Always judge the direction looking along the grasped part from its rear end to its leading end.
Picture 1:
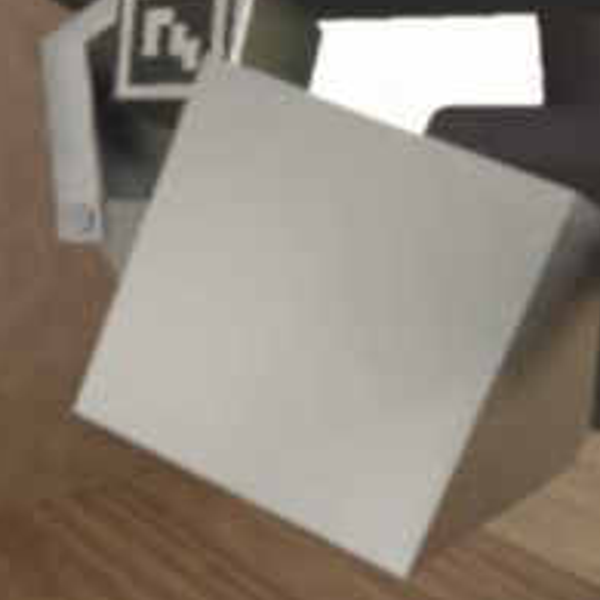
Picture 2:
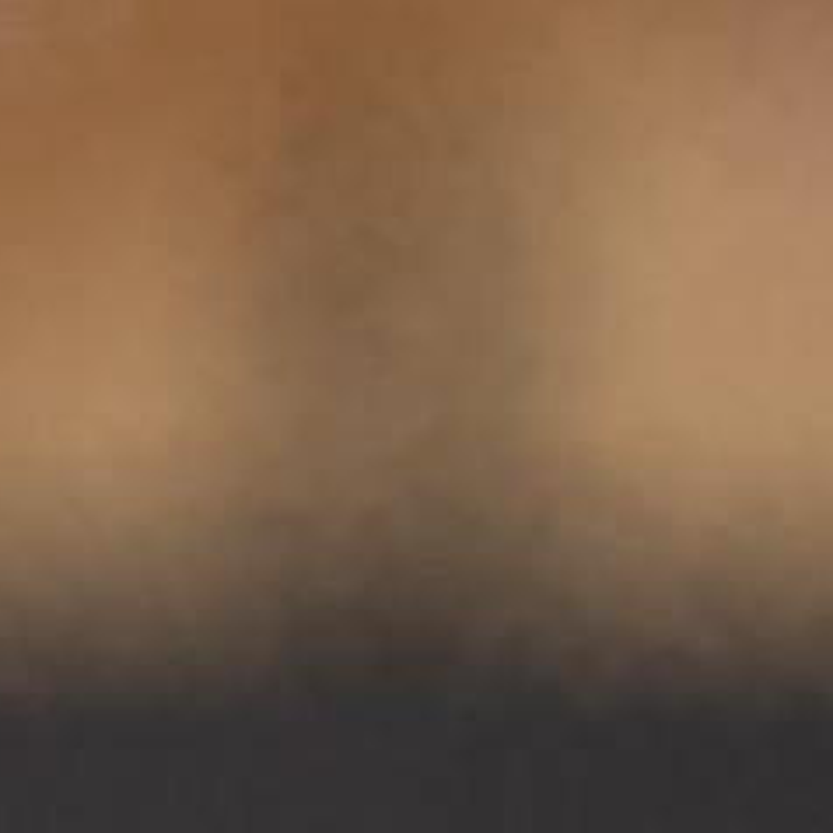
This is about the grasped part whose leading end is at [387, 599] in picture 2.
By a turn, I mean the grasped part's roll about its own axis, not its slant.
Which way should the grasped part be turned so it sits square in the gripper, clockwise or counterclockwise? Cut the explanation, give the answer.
clockwise
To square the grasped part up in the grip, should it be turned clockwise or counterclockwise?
clockwise
